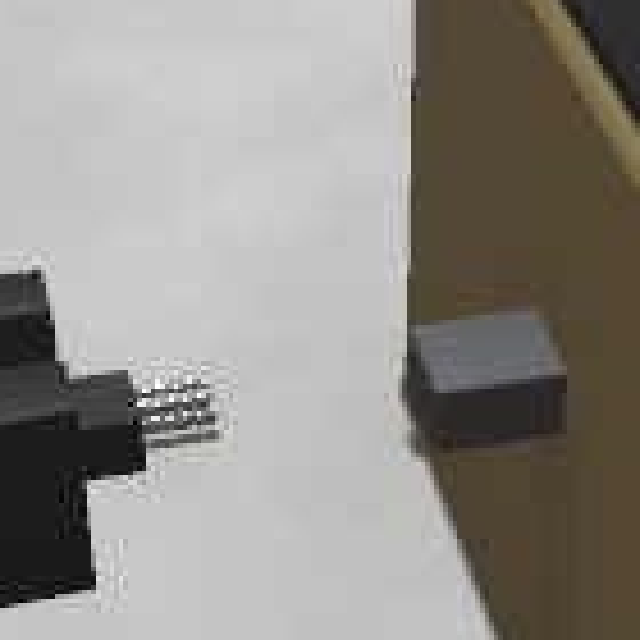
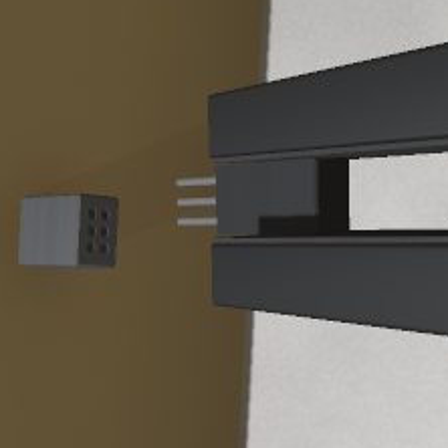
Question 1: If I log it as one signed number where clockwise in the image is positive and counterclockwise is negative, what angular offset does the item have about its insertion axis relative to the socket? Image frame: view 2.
-6°

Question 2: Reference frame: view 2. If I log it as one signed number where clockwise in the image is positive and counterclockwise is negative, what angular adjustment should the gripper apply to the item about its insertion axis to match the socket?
6°

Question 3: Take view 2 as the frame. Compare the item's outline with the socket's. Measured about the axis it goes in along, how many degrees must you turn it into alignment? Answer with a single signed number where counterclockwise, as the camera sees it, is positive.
-6 degrees

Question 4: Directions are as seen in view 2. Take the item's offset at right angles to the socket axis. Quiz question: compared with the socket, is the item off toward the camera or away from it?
Toward it

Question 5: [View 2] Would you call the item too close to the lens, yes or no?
Yes

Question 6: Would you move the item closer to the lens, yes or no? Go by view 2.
No

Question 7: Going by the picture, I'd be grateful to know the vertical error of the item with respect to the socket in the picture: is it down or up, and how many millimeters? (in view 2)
Up, 3.8 mm

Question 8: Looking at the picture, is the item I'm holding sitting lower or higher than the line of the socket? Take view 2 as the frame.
higher
